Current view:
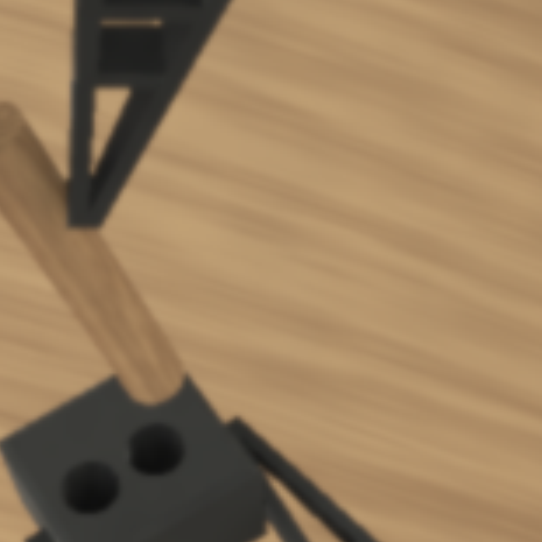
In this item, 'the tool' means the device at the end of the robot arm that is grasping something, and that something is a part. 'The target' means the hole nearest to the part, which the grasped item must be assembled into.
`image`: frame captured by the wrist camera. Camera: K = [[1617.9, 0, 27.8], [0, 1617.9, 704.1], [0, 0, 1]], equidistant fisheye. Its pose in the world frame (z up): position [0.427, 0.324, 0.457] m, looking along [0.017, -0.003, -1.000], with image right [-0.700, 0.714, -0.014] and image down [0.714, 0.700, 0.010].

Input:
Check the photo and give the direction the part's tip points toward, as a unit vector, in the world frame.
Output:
[-0.02, 0.52, -0.86]
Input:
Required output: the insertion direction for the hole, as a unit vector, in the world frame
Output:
[0.12, 0.36, -0.92]
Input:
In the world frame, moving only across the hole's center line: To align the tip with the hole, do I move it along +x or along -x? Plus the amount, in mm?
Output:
+x, 3.2 mm
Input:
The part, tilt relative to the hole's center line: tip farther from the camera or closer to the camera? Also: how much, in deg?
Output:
closer, 4 degrees
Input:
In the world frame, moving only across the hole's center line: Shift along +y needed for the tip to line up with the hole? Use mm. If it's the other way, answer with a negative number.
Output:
+0.2
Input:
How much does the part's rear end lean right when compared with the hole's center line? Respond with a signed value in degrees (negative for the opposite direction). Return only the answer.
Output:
-12
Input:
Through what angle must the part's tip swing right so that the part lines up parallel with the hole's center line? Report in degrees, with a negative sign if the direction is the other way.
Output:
-12
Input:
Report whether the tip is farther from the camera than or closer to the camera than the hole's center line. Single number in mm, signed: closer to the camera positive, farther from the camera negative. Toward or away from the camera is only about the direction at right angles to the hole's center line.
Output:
-2.0
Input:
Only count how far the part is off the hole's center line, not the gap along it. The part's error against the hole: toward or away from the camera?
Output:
Away
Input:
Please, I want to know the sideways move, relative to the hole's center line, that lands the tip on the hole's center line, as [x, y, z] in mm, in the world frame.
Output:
[3.2, 0.2, 0.5]
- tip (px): (155,377)
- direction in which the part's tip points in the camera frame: [0.40, 0.34, 0.85]
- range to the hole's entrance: 25.3 cm
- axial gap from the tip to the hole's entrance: 17.6 mm
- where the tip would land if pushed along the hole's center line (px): (168,434)
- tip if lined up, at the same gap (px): (141,392)
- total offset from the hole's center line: 3.2 mm
